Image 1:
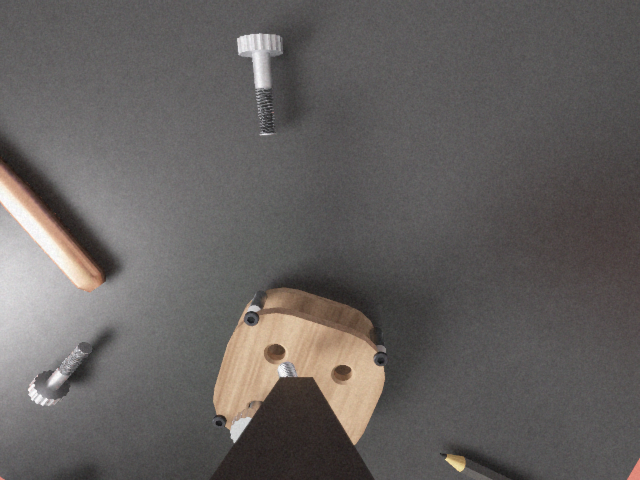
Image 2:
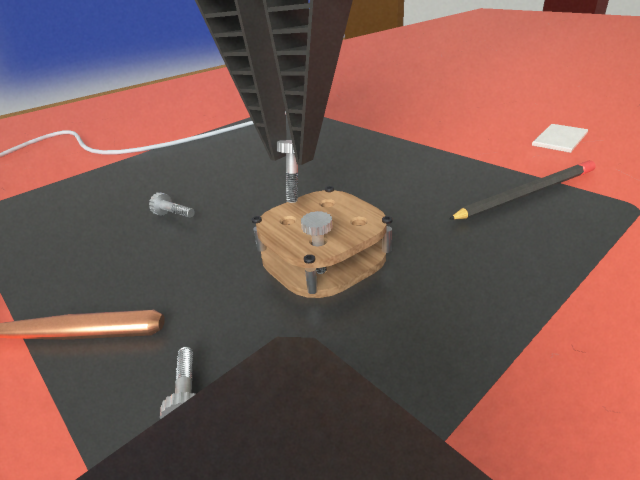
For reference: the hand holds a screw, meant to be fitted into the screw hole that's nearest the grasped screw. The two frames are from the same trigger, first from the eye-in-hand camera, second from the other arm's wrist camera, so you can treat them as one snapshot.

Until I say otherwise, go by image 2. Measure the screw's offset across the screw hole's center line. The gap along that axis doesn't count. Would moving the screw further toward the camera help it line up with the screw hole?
Yes
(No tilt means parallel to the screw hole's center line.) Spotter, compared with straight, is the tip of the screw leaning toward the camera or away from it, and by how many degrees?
Toward the camera, 13°
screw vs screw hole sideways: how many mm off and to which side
3.1 mm, right
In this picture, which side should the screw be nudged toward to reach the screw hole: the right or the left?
It should be nudged toward the left.
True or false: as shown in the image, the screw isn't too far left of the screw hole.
True
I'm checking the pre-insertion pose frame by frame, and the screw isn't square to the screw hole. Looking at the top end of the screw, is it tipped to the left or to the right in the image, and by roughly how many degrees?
To the right, about 7°
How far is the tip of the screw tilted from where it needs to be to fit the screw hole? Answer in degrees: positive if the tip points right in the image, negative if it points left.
-7°
